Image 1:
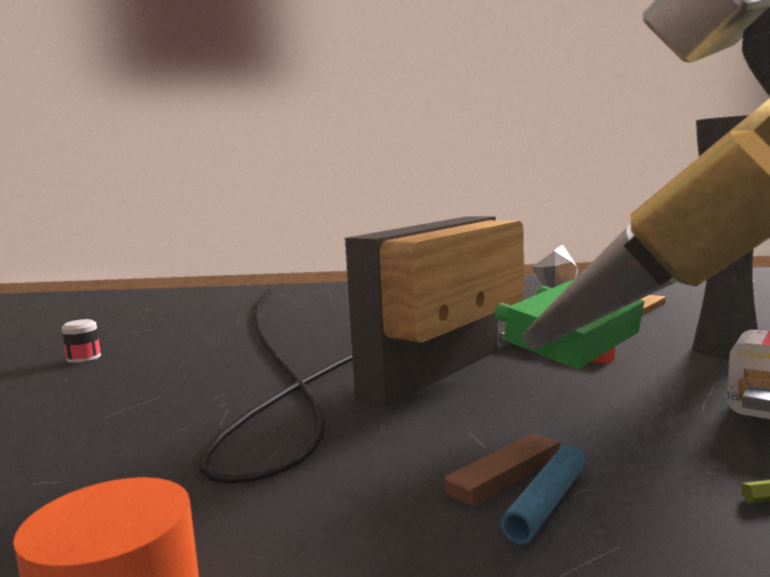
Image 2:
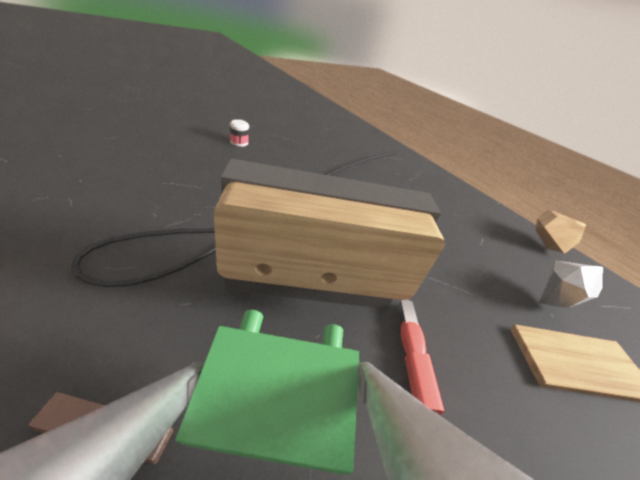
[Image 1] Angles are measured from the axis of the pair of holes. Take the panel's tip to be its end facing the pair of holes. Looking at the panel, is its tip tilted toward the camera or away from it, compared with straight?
away
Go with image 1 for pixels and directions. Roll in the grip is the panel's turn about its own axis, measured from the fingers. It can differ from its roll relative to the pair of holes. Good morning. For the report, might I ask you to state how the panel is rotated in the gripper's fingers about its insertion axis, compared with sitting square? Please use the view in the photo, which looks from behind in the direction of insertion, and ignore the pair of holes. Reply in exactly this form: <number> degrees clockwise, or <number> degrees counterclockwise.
6 degrees clockwise
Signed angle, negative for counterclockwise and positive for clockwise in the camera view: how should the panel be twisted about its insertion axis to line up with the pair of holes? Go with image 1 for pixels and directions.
4°
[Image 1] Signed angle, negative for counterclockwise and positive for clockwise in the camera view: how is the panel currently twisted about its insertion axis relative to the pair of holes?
-4°
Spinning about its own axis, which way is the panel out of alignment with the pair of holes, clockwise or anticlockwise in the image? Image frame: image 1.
It's out anticlockwise.
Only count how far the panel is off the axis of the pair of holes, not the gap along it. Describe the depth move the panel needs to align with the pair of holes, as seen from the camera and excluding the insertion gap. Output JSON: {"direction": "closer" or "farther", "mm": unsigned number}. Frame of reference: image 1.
{"direction": "farther", "mm": 1.3}
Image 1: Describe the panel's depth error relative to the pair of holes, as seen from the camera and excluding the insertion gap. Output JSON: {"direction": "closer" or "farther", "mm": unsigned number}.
{"direction": "closer", "mm": 1.3}
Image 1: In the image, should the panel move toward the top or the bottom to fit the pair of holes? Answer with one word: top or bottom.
bottom
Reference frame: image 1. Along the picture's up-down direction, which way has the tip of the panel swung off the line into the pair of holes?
Upward
